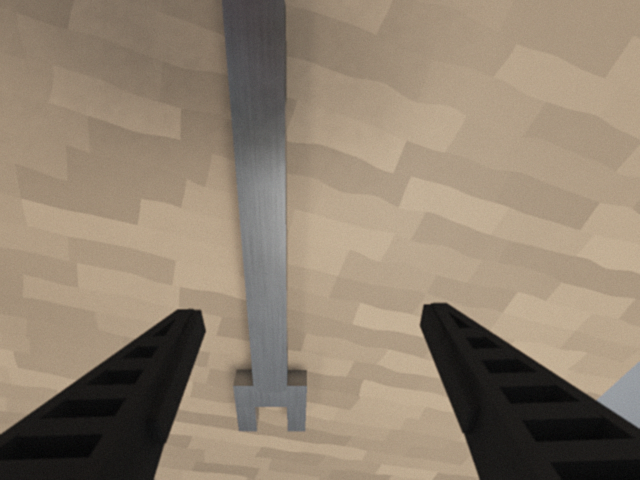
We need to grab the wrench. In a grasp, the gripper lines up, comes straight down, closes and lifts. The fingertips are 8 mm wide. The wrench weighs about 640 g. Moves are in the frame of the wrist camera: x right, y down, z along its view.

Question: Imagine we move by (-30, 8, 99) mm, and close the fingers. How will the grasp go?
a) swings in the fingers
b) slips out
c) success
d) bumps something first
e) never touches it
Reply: c

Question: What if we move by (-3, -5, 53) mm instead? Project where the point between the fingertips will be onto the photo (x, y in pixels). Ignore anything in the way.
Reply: (309, 277)
